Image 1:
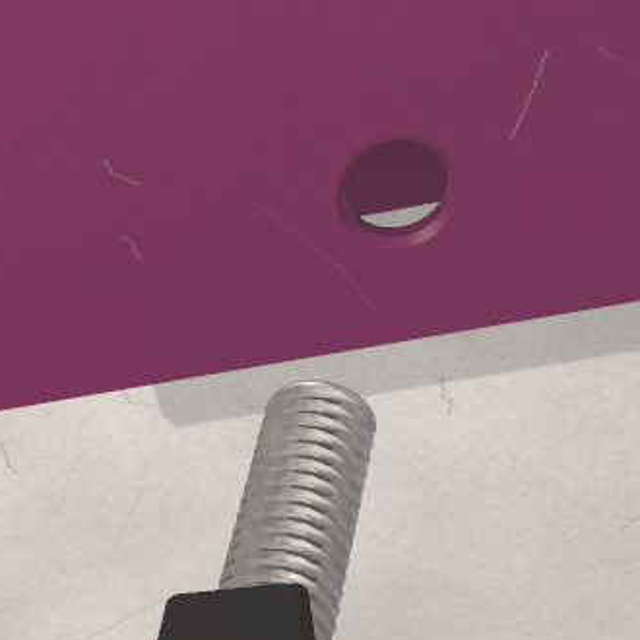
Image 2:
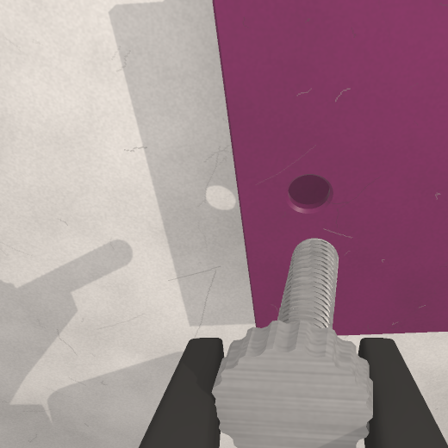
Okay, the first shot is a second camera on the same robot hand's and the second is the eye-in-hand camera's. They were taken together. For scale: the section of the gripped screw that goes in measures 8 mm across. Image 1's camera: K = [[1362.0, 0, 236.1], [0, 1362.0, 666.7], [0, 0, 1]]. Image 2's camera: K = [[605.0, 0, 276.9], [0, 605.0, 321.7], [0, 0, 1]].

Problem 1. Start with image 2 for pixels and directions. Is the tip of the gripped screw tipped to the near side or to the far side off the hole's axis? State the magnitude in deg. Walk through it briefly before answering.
If it were straight, the gripped screw would be seen about 43° from end-on
It's seen about 30° from end-on
Its tail end leans 43 - 30 = 13° to the near side, so its tip points to the far side
Answer: 13 degrees to the far side
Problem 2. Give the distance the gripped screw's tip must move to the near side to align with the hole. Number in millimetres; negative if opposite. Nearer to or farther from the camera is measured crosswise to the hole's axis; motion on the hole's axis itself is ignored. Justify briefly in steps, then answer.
Image 2: tip at (315, 258), hole at (309, 194)
Image 1: tip at (321, 417), hole at (397, 194)
Let g be the gap along the axis, d the offset away from image 2's camera, and s the offset to the right in image 2
s ≈ 0.5 mm
In image 2 it looks 10.5 mm out along the axis: 0.6 g + 0.8 d = 10.5
In image 1 it looks -7.4 mm across the axis (right is positive): 1.0 d - 0.01 s = -7.4
Solving: g = 27.4 mm, d = -7.4 mm
Answer: -7.4
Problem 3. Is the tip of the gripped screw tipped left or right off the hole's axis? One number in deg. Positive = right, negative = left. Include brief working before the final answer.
Tip at (315, 258)
30 mm back along its center line: (296, 373)
If it were straight, that would be at (324, 409)
The difference has a component of 24.9 px left
At about 7.62 px/mm, that's 24.9 / 7.62 = 3.3 mm
Its tail end leans asin(3.3 / 30) = 6° that way, so its tip points right
Answer: 6
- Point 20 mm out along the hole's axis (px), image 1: (419, 340)
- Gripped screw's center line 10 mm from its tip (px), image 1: (294, 530)
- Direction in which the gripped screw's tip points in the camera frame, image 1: [0.21, -0.83, 0.51]
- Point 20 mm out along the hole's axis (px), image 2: (312, 260)
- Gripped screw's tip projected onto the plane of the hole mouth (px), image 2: (309, 163)
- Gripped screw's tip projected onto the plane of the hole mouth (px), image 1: (307, 208)
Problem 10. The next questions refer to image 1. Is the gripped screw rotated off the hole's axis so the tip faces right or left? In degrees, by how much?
13 degrees right
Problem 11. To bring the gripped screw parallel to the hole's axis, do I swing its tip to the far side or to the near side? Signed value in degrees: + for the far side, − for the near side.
7
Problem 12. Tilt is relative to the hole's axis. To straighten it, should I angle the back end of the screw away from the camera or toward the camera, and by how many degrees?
Toward the camera, 7 degrees
